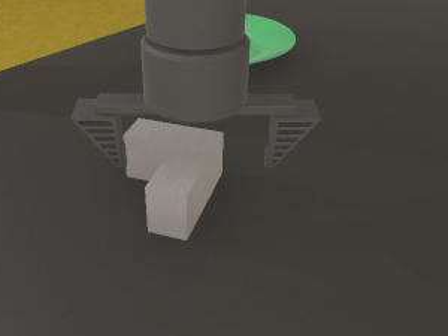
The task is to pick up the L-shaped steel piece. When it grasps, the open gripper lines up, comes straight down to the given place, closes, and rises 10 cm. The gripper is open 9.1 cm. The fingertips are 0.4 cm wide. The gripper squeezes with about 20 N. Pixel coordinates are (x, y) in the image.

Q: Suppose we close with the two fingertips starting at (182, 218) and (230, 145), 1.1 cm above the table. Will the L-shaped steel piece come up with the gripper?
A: No.
